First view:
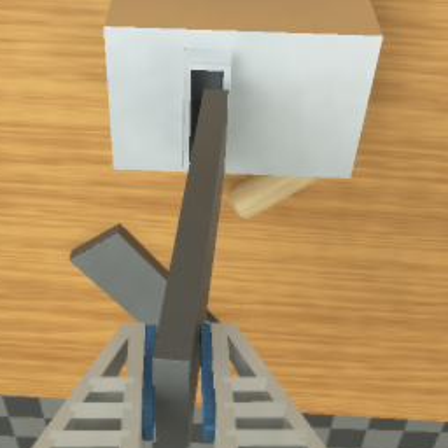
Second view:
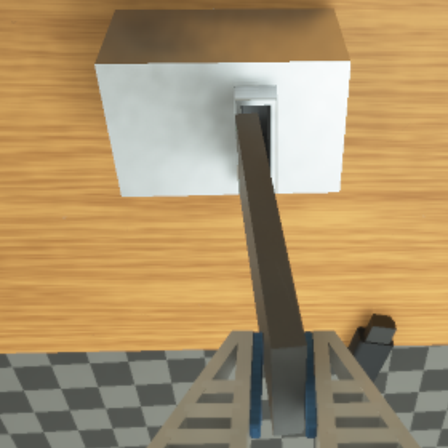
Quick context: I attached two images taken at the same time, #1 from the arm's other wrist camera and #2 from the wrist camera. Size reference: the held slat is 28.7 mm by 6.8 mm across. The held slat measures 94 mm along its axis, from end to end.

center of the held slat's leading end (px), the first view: [214, 133]
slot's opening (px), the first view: [205, 119]
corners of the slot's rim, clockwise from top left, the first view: [191, 69], [224, 71], [218, 163], [188, 162]
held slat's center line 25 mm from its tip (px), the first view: [206, 187]
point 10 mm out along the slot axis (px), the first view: [204, 138]
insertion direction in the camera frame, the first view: [0.04, -0.70, 0.71]
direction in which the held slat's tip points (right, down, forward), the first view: [0.12, -0.70, 0.70]
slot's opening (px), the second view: [257, 149]
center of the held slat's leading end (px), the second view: [248, 155]
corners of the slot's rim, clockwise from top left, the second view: [241, 105], [270, 105], [271, 189], [244, 190]
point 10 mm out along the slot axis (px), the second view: [257, 167]
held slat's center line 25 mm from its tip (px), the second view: [256, 201]
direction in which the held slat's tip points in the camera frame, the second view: [-0.13, -0.68, 0.73]
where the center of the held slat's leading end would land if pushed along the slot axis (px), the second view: [248, 146]
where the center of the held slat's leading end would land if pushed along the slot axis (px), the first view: [214, 123]

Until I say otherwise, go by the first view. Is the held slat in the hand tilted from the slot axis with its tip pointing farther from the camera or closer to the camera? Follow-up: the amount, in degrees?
1° closer

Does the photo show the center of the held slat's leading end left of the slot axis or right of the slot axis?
right

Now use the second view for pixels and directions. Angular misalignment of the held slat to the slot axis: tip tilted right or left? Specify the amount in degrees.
4° left
